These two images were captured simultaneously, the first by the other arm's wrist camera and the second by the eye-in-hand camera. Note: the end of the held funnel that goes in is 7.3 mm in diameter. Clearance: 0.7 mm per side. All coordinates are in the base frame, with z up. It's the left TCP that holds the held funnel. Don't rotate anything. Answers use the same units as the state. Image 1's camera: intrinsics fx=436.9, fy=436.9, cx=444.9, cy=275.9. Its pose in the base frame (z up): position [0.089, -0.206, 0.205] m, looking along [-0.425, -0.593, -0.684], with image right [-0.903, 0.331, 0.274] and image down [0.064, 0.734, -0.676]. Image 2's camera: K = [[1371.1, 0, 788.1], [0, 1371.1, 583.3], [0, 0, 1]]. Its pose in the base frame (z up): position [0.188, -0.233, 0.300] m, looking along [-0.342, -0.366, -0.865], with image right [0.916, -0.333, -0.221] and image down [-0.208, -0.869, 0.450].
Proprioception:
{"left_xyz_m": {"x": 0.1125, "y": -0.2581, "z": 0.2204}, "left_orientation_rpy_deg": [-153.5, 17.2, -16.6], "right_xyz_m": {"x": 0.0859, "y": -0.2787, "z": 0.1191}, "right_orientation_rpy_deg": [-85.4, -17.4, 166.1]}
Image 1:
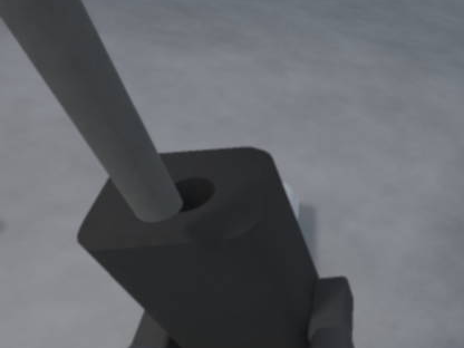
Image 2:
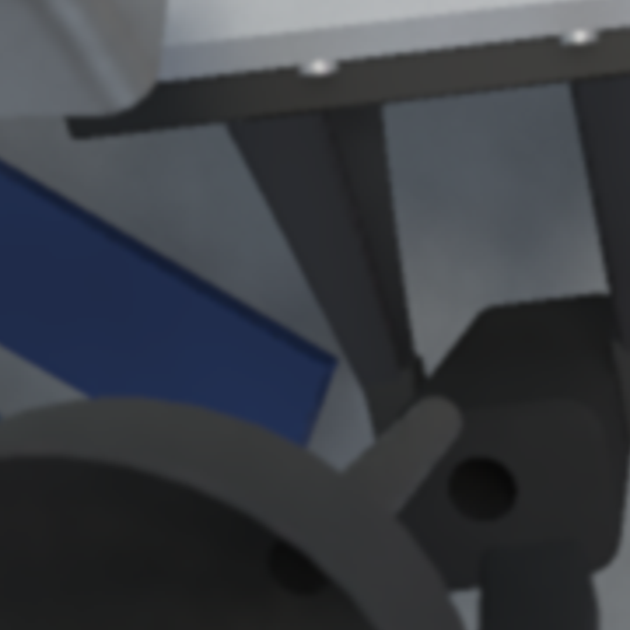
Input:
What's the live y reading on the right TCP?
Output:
-0.2787 m

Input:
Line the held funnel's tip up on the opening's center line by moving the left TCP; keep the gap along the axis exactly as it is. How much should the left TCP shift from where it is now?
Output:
{"x": -0.0003, "y": -0.0114, "z": 0.0001}
